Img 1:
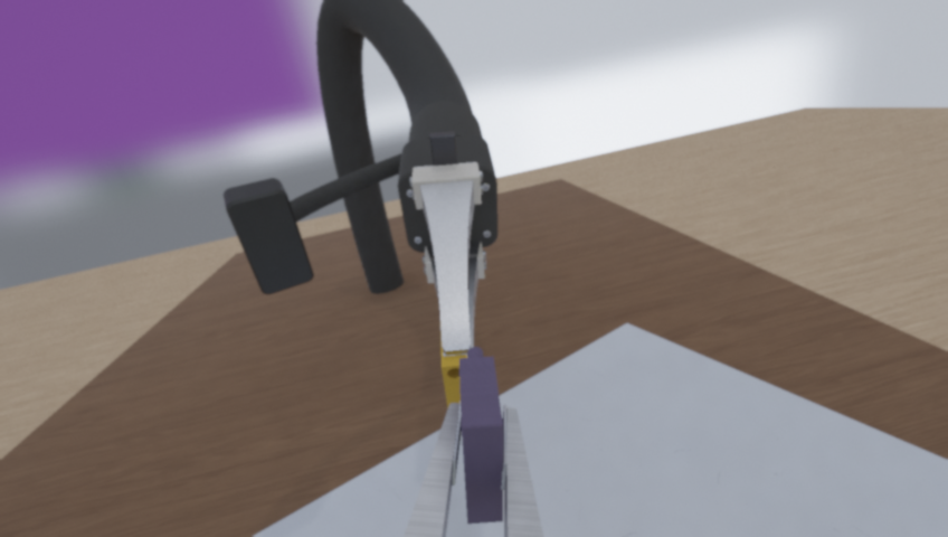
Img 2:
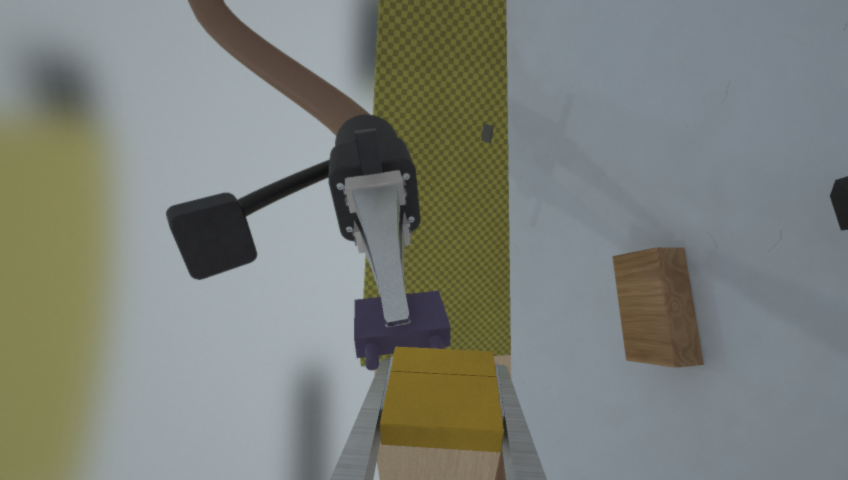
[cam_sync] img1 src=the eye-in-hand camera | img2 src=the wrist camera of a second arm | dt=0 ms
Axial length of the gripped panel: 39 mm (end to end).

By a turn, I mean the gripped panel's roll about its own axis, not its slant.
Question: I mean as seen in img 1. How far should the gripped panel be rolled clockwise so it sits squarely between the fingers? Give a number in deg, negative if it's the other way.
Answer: 4

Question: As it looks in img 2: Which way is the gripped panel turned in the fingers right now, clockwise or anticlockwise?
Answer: Clockwise
